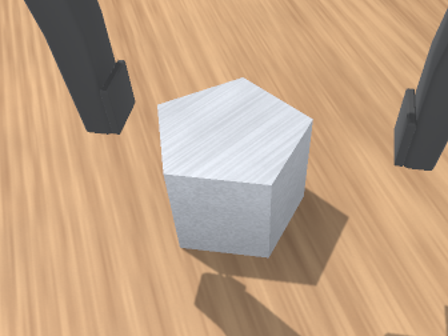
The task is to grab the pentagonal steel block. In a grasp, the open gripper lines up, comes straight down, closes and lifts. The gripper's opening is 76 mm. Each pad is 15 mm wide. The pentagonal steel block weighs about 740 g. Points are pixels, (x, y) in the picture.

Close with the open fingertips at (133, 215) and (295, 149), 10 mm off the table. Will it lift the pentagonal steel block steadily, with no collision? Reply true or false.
true
